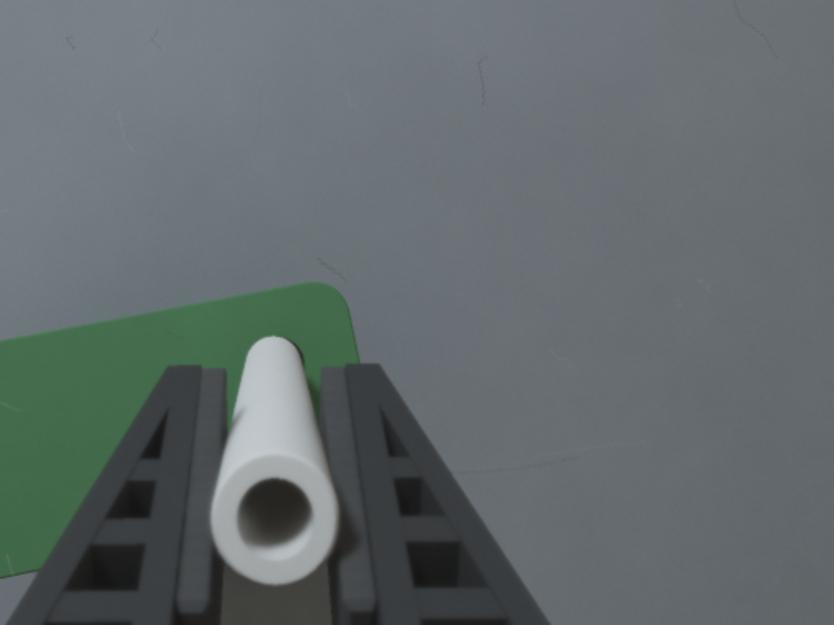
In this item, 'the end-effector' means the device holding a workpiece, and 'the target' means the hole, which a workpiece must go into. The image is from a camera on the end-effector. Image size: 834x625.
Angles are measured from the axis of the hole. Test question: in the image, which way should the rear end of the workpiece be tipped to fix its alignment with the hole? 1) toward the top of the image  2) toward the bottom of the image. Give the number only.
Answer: 1

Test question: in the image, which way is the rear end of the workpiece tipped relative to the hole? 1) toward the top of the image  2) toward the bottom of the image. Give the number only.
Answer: 2

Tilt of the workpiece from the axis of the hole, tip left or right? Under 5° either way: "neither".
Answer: neither

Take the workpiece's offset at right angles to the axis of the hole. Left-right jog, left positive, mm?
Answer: -0.7 mm

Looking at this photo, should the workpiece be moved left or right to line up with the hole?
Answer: It should be moved right.

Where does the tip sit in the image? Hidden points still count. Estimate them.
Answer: (273, 365)

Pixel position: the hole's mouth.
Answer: (276, 366)

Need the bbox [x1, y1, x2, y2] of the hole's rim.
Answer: [247, 336, 305, 396]

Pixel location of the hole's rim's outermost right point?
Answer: (305, 366)

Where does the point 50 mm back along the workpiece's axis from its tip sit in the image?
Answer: (274, 423)

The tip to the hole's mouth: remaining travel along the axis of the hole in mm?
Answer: Unclear when looking along the axis: roughly 0 to 15 mm. A side view would settle it.

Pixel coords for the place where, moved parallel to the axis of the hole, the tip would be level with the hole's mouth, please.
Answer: (272, 365)

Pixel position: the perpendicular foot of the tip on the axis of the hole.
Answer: (277, 365)
